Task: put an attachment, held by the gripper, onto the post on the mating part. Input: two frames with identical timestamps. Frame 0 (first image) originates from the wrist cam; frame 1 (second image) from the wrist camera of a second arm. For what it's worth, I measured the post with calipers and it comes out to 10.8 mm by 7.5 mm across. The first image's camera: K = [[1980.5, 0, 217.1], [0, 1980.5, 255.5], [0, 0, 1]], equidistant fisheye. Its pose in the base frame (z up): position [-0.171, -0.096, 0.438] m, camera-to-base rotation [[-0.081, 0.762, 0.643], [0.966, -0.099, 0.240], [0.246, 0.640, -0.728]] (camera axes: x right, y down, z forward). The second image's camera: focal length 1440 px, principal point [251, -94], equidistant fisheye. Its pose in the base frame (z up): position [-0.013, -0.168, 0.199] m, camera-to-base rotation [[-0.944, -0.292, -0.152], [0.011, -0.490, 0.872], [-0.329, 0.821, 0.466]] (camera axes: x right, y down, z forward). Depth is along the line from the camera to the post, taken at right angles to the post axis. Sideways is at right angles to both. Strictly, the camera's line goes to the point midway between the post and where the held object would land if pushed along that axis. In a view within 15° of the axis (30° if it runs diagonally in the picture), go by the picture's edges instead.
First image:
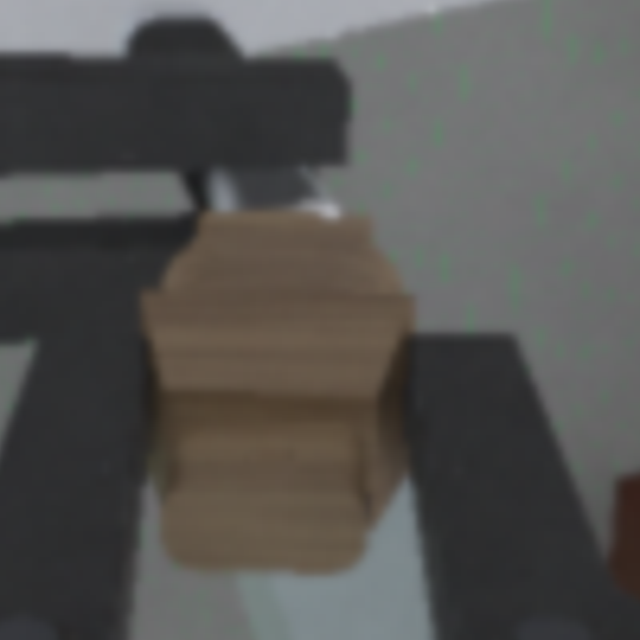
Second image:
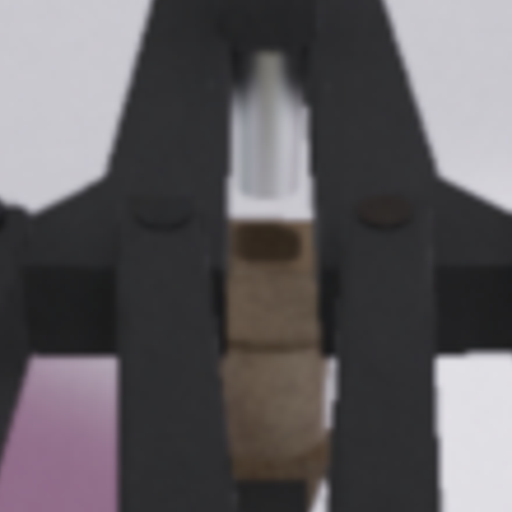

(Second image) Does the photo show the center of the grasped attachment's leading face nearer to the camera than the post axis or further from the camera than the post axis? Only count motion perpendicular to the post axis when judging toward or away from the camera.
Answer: nearer

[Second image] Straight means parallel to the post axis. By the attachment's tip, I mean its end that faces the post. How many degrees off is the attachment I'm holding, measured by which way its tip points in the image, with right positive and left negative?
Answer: 2°

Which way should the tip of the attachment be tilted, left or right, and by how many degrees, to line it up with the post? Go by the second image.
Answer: Left, 2 degrees

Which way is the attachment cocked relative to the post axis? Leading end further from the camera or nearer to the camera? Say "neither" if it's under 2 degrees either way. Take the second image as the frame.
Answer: further

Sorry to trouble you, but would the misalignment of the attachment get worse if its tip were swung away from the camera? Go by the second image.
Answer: Yes
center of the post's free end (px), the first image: [291, 239]
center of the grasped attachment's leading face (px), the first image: [287, 274]
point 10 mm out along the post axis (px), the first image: [314, 277]
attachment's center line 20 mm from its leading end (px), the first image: [278, 370]
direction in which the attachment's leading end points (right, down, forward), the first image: [0.07, -0.40, 0.91]
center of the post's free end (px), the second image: [267, 171]
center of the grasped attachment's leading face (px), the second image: [266, 242]
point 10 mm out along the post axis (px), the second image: [267, 241]
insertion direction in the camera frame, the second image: [0.00, -0.91, -0.42]
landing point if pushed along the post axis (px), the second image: [266, 183]
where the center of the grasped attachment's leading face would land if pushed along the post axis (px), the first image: [268, 242]
